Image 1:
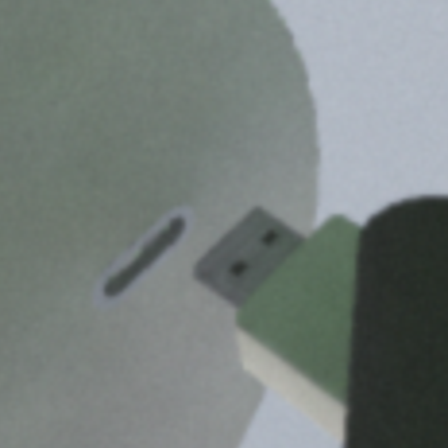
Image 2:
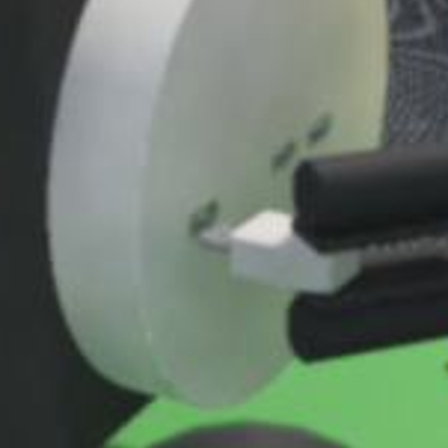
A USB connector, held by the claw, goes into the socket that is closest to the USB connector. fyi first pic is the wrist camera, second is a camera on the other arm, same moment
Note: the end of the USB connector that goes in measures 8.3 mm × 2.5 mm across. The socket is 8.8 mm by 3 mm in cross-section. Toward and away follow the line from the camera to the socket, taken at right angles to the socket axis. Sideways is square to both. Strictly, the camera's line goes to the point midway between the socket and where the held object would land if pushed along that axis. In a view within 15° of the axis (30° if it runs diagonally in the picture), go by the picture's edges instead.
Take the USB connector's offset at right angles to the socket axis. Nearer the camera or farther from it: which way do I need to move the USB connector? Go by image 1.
Nearer the camera.

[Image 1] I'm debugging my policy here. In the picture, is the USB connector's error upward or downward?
Upward
